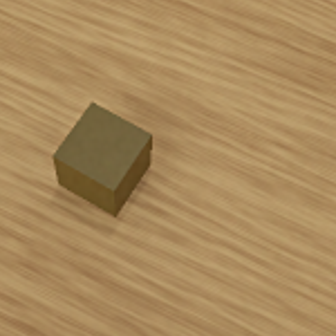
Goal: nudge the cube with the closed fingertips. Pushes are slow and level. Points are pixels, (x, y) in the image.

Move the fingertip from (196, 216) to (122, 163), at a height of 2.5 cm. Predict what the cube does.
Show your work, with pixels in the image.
In the image, it goes mostly left.
The center of mass is at (103, 160). Projected to the push's height, it's at (103, 150).
The push's line passes through the center of mass.
Pushing left, through the center of mass, slides it with almost no turn.
Answer: It slides along with almost no turn.
